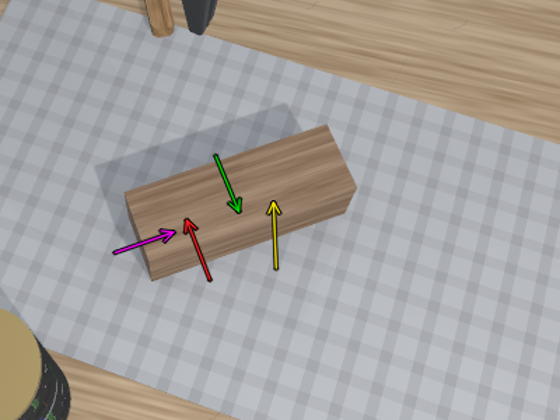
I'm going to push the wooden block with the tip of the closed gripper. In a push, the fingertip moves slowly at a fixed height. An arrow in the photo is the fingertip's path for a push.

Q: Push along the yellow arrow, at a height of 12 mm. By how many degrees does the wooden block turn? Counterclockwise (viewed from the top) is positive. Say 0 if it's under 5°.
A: 25

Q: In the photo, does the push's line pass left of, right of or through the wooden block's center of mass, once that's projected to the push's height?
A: Right of it

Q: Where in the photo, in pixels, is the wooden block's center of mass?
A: (238, 203)

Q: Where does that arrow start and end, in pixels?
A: From (276, 268) to (273, 202)
